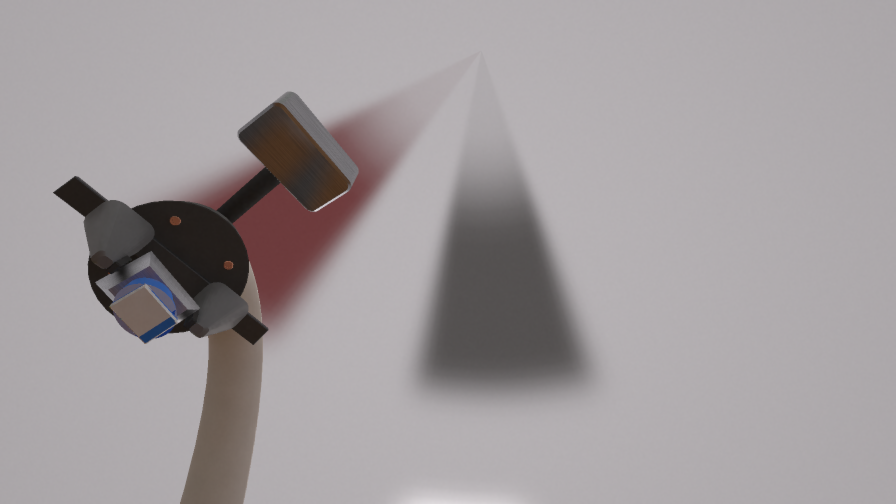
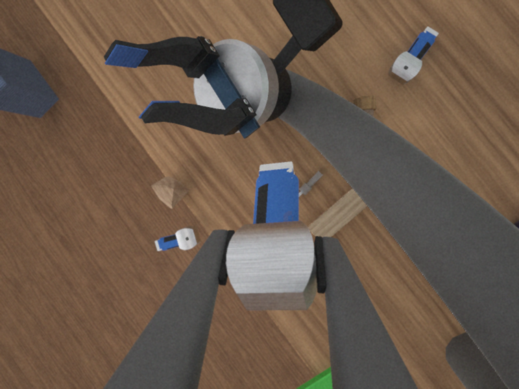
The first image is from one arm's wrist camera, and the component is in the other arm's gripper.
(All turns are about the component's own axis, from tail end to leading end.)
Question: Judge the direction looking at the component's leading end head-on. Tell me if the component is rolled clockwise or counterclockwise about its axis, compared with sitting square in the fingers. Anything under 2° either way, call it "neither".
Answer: Clockwise

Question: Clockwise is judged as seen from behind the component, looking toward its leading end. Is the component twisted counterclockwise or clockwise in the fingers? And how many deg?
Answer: 11° counterclockwise

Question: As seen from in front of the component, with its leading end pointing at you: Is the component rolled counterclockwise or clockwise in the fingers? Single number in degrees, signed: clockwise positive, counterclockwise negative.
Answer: 11

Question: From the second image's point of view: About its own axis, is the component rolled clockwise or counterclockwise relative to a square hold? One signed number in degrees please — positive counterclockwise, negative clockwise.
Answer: 11
